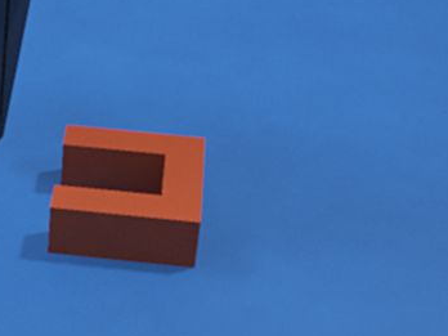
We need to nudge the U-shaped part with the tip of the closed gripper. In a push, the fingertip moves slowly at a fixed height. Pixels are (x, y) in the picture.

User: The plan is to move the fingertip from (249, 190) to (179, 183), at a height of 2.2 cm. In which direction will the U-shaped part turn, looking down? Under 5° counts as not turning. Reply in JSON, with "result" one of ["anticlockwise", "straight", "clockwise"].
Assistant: {"result": "straight"}
